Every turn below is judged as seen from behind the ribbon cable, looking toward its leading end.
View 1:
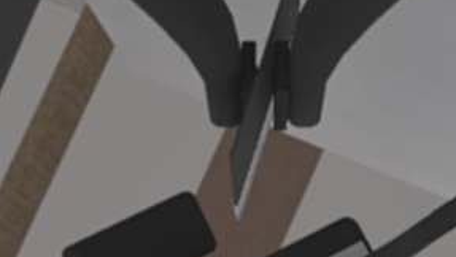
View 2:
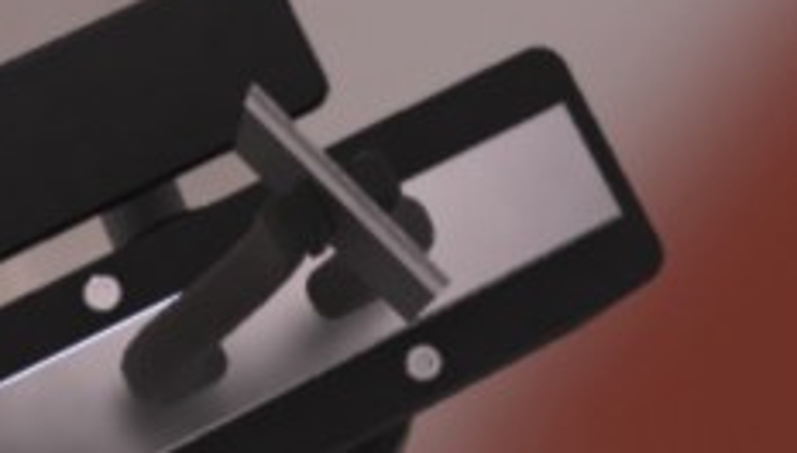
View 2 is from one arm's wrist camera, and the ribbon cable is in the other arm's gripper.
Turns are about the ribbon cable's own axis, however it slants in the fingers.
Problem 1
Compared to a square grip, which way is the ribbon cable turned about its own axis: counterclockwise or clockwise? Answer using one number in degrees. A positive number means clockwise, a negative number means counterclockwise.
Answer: 17
